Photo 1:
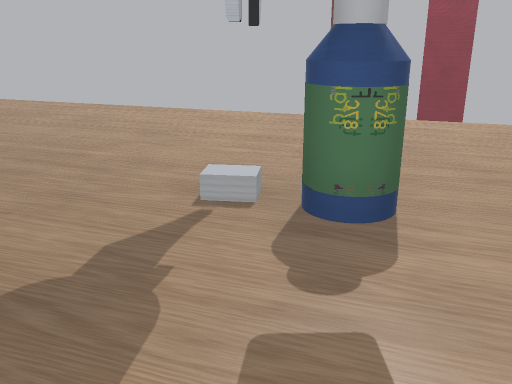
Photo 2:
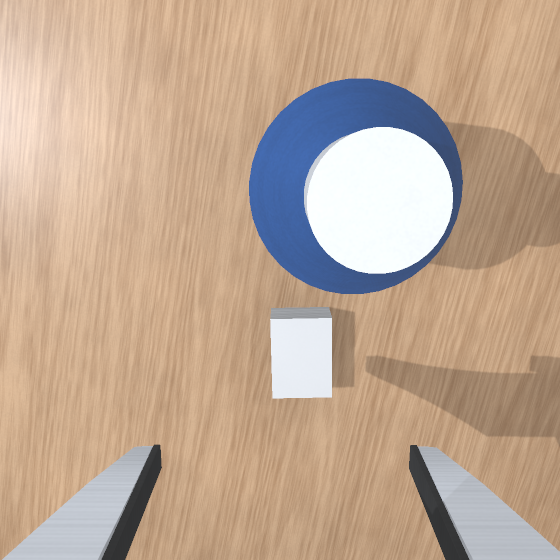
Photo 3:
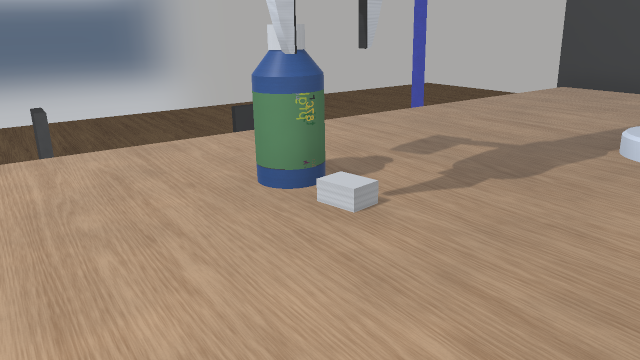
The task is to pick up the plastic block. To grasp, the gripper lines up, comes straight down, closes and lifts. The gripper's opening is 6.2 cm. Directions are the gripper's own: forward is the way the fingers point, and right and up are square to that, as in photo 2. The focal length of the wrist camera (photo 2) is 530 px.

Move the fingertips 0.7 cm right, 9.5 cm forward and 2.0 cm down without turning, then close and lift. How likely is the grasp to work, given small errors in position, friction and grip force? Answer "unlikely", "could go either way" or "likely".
likely

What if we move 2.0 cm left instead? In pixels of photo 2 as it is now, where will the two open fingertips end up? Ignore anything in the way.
[83, 455] and [330, 456]

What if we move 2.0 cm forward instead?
[177, 417] and [393, 418]
